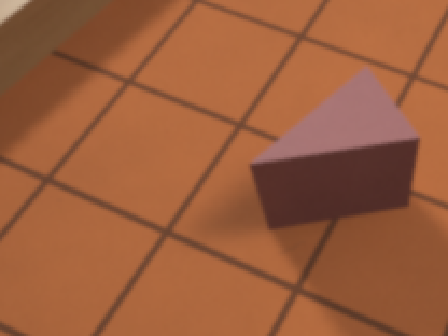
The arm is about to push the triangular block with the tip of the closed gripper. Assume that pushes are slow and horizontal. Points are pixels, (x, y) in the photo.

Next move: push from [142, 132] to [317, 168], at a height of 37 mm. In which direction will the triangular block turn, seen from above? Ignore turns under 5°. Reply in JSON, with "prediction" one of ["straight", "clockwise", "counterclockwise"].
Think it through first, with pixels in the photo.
In the photo, it goes mostly right.
The center of mass is at [347, 160]. Projected to the push's height, it's at [347, 129].
The push's line passes below the center of mass.
Pushing right, below the center of mass, turns it counterclockwise.
Answer: {"prediction": "counterclockwise"}
